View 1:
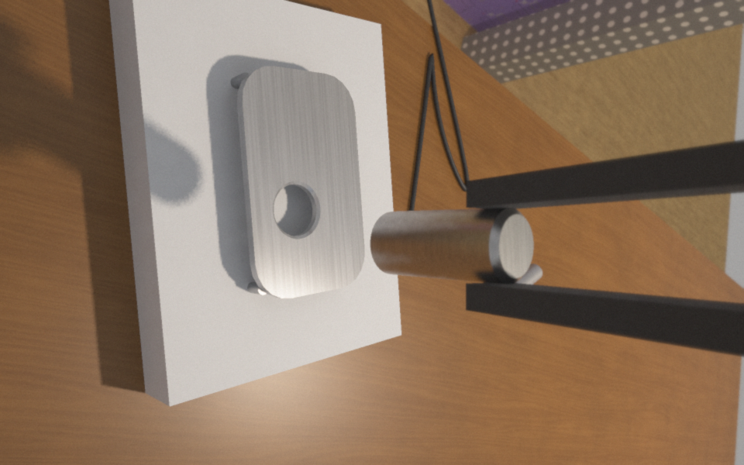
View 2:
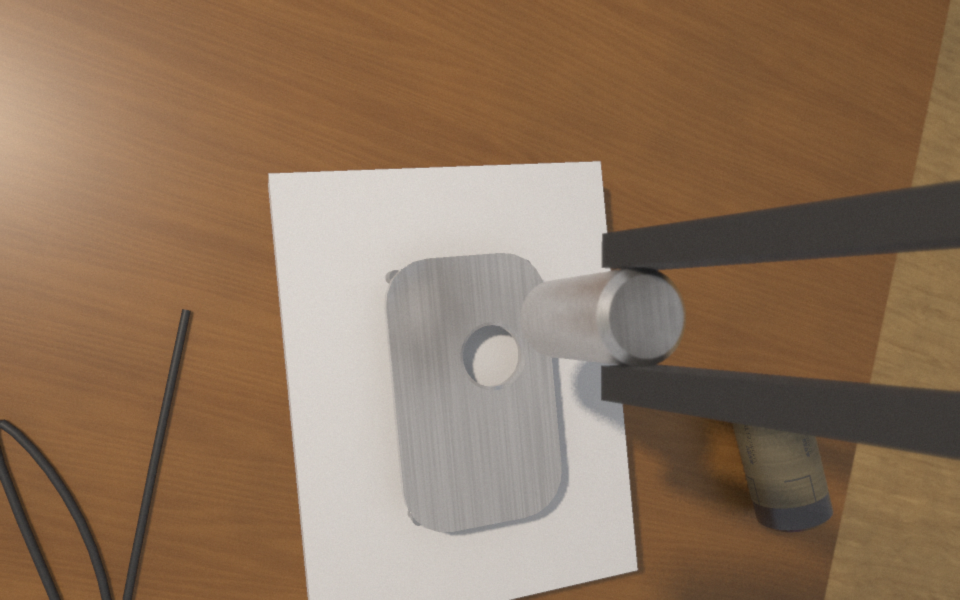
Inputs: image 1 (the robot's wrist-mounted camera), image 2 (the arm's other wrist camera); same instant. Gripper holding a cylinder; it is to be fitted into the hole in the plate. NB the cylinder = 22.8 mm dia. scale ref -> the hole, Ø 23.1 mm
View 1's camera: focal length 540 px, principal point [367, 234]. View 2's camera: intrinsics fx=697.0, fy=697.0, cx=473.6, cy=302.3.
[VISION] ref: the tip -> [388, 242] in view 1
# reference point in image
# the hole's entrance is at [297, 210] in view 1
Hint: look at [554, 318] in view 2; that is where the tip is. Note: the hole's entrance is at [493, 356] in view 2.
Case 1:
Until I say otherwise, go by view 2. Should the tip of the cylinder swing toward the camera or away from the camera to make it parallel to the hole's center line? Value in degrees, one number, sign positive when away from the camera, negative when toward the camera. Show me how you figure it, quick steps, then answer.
Tip at [554, 318]
50 mm back along its center line: [640, 316]
If it were straight, that would be at [642, 320]
The difference has a component of 2.1 px toward the camera
At about 3.91 px/mm, that's 2.1 / 3.91 = 0.5 mm
Its tail end leans asin(0.5 / 50) = 1° that way, so its tip points away from the camera
Answer: -1
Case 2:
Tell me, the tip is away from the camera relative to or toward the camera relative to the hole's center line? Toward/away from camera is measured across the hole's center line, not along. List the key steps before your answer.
View 2: tip at [554, 318], hole at [493, 356]
View 1: tip at [388, 242], hole at [297, 210]
Let g be the gap along the axis, d the offset away from view 2's camera, and s the offset downward in view 2
s ≈ -14.2 mm
In view 2 it looks 15.7 mm out along the axis: 0.32 g + 0.94 d + 0.08 s = 15.7
In view 1 it looks 32.0 mm out along the axis: 0.58 g - 0.8 d + 0.16 s = 32.0
Solving: g = 57.0 mm, d = -1.5 mm
Answer: toward
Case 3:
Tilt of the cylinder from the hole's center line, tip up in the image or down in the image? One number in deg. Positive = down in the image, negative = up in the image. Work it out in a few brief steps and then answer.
Tip at [554, 318]
50 mm back along its center line: [640, 316]
If it were straight, that would be at [642, 320]
The difference has a component of 3.2 px up in the image
At about 4.4 px/mm, that's 3.2 / 4.4 = 0.7 mm
Its tail end leans asin(0.7 / 50) = 1° that way, so its tip points down in the image
Answer: 1
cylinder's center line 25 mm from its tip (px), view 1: [442, 244]
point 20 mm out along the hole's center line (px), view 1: [325, 208]
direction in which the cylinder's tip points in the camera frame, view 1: [-0.68, -0.01, 0.73]
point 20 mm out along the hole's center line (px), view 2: [511, 359]
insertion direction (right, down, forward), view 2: [-0.29, 0.02, 0.96]
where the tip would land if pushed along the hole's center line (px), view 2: [493, 317]
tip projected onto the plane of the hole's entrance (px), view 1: [297, 242]
